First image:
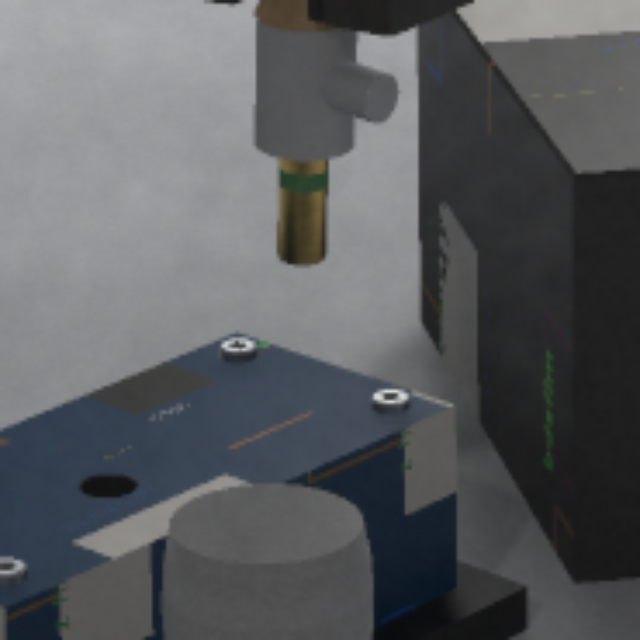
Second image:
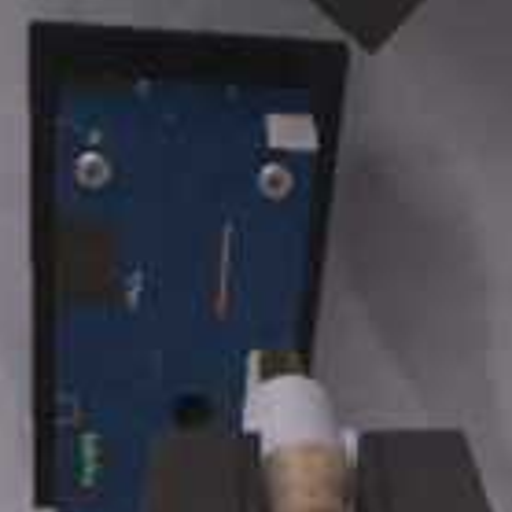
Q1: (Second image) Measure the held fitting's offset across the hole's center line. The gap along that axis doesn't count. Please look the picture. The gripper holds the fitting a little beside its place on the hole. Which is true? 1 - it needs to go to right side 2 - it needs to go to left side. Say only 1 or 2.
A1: 2
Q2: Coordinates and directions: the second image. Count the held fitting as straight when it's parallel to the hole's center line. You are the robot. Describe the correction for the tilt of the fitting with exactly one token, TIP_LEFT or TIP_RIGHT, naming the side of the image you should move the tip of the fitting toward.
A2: TIP_RIGHT
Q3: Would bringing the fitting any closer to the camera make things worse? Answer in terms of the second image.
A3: Yes
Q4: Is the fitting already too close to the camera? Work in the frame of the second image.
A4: Yes
